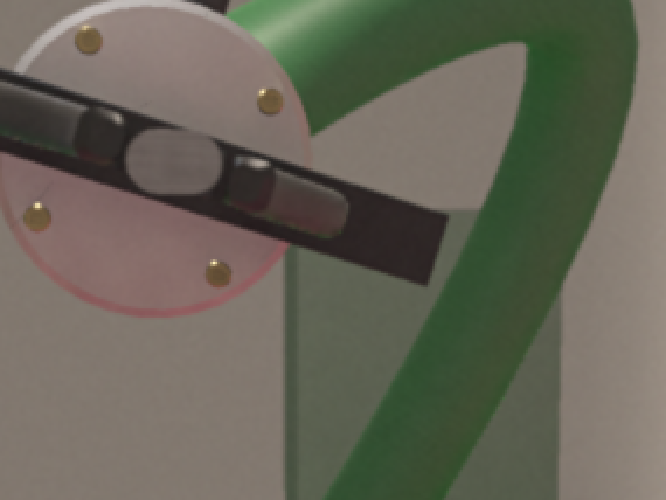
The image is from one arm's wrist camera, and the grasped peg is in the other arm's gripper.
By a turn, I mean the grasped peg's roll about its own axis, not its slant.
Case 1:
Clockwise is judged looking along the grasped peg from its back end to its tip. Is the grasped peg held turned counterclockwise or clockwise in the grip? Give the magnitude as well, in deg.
Clockwise, 17°

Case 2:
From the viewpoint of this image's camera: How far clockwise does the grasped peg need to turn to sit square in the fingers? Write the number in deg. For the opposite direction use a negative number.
17

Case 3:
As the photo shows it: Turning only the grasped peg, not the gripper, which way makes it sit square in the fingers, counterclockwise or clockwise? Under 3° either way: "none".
Clockwise
